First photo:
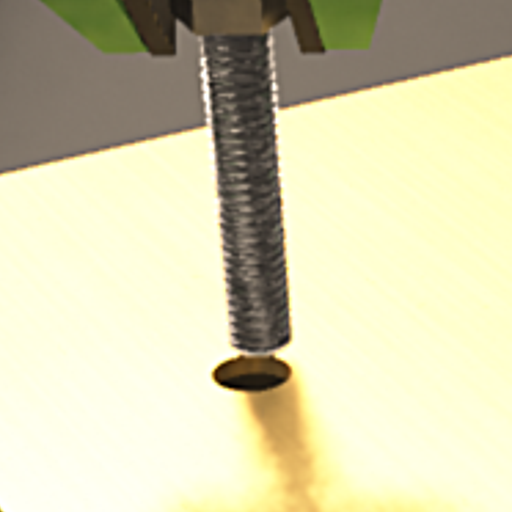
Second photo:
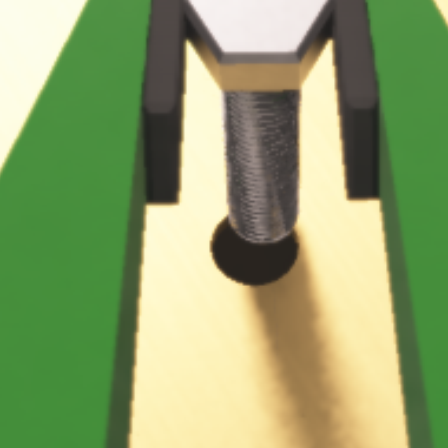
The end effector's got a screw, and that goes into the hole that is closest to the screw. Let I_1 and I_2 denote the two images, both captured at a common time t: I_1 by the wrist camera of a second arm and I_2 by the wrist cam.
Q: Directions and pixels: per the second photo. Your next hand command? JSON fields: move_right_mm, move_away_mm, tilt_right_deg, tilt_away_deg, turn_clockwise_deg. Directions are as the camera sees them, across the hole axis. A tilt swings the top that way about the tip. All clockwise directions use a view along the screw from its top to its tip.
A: {"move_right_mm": -0.8, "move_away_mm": -2.0, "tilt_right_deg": 0, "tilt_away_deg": 4, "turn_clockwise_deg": 0}
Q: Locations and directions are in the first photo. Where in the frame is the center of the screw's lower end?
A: (260, 341)
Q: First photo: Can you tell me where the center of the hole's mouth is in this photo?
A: (251, 372)
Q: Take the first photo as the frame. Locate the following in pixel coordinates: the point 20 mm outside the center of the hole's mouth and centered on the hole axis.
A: (235, 161)
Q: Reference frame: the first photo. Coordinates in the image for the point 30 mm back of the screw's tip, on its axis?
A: (235, 25)
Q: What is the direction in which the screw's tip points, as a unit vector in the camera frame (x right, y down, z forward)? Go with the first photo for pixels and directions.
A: [0.02, 0.80, 0.61]
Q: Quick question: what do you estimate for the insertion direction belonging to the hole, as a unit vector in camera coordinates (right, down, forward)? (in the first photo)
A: [0.02, 0.84, 0.55]
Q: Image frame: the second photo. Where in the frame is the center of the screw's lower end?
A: (263, 211)
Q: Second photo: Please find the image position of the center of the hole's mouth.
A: (254, 245)
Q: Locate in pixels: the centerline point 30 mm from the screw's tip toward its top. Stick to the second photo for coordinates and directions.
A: (259, 39)
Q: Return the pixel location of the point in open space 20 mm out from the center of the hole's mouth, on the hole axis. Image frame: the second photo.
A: (250, 122)
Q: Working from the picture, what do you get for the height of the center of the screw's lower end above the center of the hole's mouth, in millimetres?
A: 2.0 mm
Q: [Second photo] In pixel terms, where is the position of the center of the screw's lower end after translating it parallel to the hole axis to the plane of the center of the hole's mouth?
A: (263, 223)
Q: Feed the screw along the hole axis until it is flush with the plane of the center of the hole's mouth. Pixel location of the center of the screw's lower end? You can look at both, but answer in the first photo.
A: (262, 361)
